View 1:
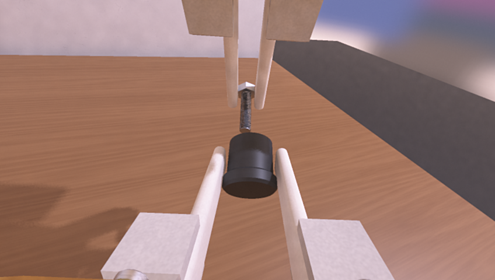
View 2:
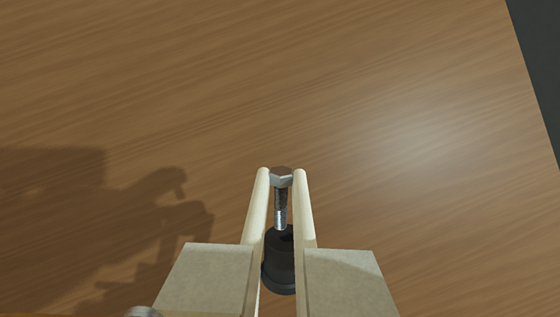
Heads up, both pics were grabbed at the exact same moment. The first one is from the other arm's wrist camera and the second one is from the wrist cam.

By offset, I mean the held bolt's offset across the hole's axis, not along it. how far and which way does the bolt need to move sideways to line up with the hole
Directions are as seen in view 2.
3.2 mm right

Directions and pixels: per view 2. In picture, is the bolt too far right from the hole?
No

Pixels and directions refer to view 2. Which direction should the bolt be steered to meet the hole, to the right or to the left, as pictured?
It should be steered to the right.

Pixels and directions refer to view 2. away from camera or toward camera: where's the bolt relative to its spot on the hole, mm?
toward camera, 1.5 mm

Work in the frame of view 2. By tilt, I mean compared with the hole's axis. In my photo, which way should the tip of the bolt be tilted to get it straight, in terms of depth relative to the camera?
Toward the camera
